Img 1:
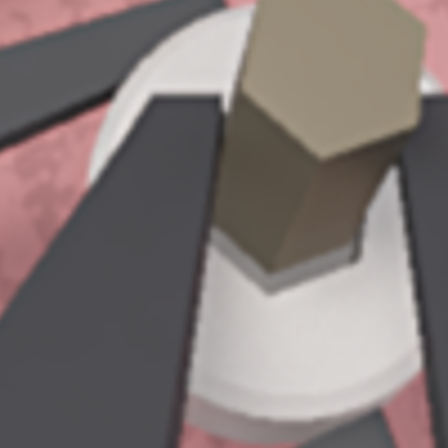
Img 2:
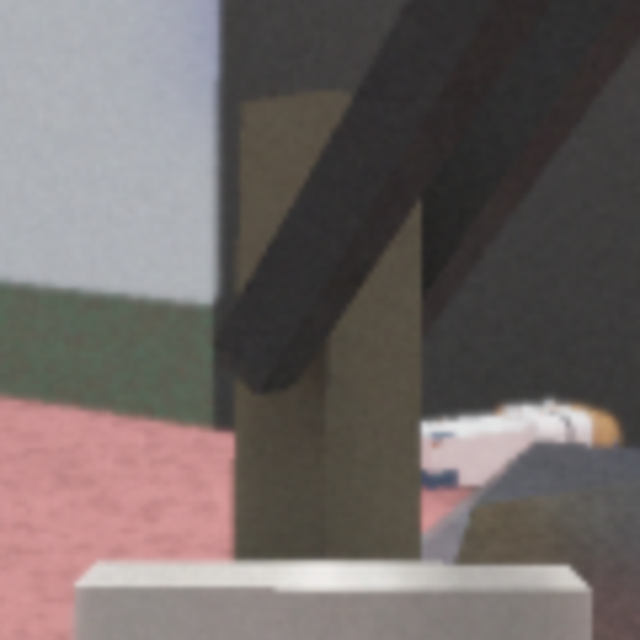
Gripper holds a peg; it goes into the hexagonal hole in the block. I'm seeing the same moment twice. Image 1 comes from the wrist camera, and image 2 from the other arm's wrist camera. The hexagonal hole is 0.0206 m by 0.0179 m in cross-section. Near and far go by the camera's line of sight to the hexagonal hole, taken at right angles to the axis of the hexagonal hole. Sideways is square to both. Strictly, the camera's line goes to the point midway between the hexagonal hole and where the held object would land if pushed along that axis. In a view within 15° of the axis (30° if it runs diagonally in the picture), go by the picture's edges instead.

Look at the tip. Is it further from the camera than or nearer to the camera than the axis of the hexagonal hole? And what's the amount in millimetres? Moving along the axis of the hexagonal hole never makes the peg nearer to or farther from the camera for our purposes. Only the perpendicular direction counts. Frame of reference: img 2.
Further, 0.1 mm
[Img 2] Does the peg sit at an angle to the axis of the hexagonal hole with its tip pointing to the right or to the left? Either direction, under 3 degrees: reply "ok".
ok
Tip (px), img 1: [283, 187]
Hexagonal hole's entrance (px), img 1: [284, 194]
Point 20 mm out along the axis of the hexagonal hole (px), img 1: [310, 131]
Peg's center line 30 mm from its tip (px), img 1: [323, 89]
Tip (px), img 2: [327, 563]
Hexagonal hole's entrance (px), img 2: [335, 565]
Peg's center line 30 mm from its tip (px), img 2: [331, 206]
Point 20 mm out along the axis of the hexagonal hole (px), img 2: [336, 323]
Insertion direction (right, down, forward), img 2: [-0.01, 0.96, -0.27]
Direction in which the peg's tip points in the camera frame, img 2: [-0.01, 0.96, -0.27]
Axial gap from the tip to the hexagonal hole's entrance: 0.2 mm
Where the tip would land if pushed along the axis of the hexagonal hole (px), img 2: [327, 565]
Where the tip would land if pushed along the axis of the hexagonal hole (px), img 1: [283, 188]
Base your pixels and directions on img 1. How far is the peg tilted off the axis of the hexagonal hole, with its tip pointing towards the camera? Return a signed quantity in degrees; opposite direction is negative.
0
